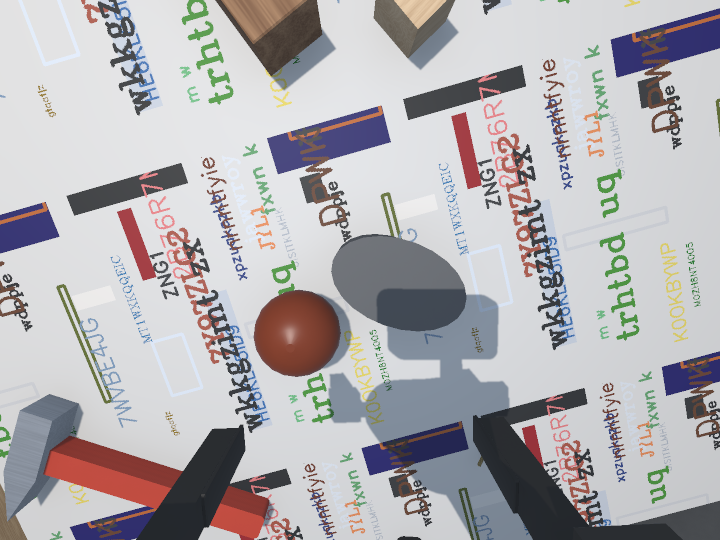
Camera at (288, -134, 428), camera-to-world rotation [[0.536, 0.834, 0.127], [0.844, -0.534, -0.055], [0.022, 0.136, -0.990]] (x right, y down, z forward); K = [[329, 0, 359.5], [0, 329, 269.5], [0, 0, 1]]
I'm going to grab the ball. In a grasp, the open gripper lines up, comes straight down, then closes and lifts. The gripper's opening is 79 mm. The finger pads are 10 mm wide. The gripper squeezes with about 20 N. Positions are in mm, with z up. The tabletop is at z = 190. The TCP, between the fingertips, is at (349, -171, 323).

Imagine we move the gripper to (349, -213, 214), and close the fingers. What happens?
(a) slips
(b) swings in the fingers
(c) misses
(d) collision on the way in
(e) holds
a

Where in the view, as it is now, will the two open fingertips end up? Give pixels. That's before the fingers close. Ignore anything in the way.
(245, 365) and (361, 361)

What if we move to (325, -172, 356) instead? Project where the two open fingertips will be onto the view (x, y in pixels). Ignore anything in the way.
(134, 449) and (468, 435)

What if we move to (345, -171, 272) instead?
(273, 365) and (432, 359)

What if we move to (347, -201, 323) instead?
(167, 475) and (394, 465)
